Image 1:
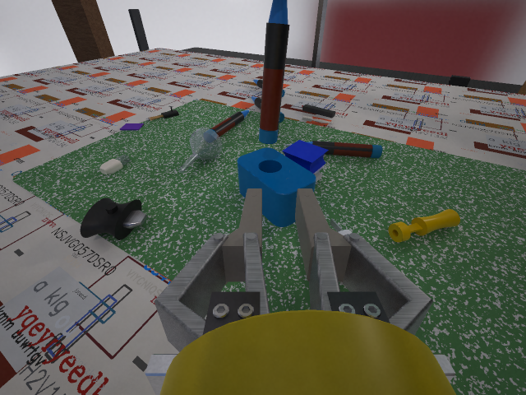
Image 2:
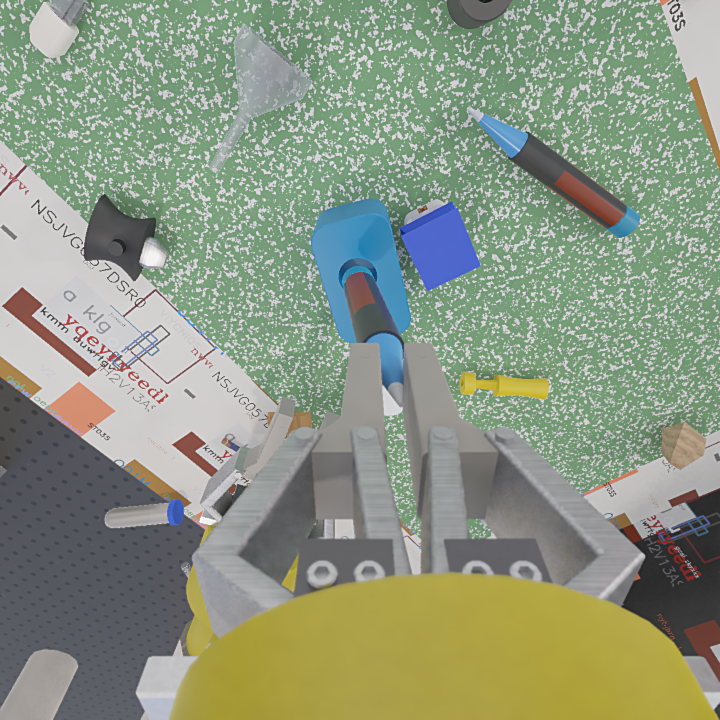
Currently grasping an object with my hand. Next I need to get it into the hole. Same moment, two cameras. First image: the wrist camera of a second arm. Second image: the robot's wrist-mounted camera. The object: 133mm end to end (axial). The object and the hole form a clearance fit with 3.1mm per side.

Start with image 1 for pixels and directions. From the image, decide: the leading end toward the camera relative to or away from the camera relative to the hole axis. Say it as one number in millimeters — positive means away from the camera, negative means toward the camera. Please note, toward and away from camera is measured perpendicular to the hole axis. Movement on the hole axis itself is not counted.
+6.3
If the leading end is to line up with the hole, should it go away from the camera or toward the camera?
toward
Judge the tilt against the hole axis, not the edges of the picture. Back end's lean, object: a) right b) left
a
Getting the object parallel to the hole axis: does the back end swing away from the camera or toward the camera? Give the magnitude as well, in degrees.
toward, 6°
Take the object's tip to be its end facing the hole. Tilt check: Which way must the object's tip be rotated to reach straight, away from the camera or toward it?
The tip must be rotated 6° away from the camera.
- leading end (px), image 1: (267, 141)
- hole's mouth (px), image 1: (270, 166)
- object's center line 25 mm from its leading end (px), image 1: (270, 115)
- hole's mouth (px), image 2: (357, 276)
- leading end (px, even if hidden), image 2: (357, 280)
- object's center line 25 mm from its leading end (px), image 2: (362, 295)
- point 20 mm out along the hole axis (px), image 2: (357, 289)
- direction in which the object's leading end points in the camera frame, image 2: [-0.11, -0.44, 0.89]
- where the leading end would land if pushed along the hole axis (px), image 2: (357, 266)
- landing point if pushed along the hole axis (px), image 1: (267, 162)
